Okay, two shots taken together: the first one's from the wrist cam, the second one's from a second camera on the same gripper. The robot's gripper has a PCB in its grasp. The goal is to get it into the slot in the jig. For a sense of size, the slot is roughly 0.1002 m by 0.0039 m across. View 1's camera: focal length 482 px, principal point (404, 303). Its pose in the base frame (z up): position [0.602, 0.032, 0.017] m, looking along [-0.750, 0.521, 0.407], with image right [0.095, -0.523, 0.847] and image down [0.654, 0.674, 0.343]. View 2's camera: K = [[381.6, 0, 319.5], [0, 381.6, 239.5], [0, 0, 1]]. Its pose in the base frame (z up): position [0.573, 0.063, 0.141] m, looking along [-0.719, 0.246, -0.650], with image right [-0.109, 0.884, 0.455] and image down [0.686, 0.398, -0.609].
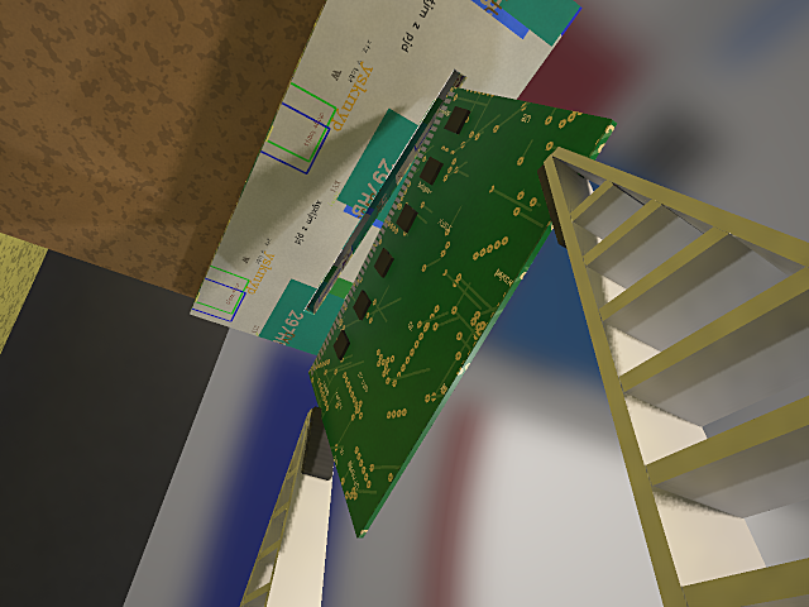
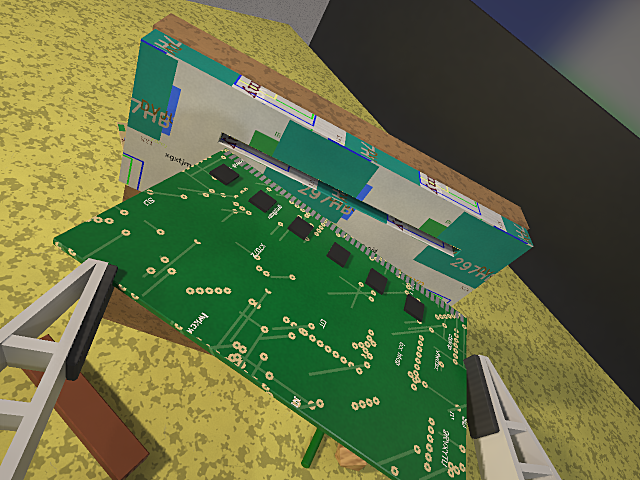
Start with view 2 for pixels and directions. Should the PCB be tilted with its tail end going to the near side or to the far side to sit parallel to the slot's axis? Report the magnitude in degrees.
Far side, 13 deg
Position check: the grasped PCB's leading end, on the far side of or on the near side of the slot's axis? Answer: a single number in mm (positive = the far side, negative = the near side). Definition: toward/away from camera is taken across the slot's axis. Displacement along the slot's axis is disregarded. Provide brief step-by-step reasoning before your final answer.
View 2: leading end at (345, 234), slot at (349, 200)
View 1: leading end at (375, 243), slot at (372, 212)
Let g be the gap along the axis, d the offset away from view 2's camera, and s the offset to the right in view 2
s ≈ -0.1 mm
In view 2 it looks 11.3 mm out along the axis: 0.61 g + 0.79 d = 11.3
In view 1 it looks 0.1 mm across the axis (right is positive): -0.99 d - 0.13 s = 0.1
Solving: g = 18.6 mm, d = -0.1 mm
So: -0.1
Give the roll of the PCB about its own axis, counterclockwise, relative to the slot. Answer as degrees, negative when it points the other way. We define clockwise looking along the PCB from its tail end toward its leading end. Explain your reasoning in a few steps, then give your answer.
Across its leading end, its midline runs from (231, 154) to (458, 314)
Matched to the slot, that would run from (231, 154) to (458, 314)
So it's rolled about 0°
So: 0
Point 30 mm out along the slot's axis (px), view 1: (377, 266)
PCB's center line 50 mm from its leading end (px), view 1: (440, 324)
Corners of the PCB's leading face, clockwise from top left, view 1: (446, 95), (451, 98), (315, 367), (311, 366)
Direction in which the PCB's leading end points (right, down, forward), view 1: [-0.33, -0.46, 0.83]
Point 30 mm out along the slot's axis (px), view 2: (343, 259)
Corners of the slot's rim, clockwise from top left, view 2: (223, 133), (459, 250), (452, 255), (220, 142)
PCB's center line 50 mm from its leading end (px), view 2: (287, 335)
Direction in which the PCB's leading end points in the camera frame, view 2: [0.32, -0.47, 0.82]
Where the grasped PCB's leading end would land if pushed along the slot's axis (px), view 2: (348, 200)
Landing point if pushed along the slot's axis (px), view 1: (372, 212)
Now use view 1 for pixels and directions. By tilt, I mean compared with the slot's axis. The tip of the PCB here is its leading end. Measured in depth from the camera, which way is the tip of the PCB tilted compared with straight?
Away from the camera
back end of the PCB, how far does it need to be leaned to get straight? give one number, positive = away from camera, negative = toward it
+11°
